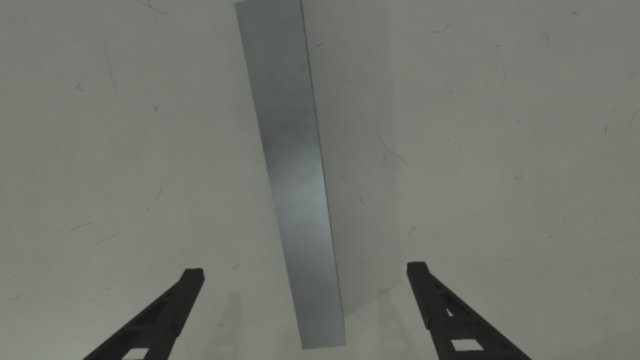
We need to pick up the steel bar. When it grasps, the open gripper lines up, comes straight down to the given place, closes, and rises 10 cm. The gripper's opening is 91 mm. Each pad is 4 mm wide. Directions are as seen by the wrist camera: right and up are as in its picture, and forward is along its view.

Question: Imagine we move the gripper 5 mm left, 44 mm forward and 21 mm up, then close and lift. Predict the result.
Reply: The fingers miss it, and close on air.

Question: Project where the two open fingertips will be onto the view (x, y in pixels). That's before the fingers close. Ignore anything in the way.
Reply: [220, 216] and [379, 211]

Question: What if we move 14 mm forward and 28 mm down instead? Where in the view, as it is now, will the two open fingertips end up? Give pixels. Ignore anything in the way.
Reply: [213, 324] and [399, 318]

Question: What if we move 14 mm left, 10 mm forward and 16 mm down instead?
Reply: [181, 301] and [371, 296]
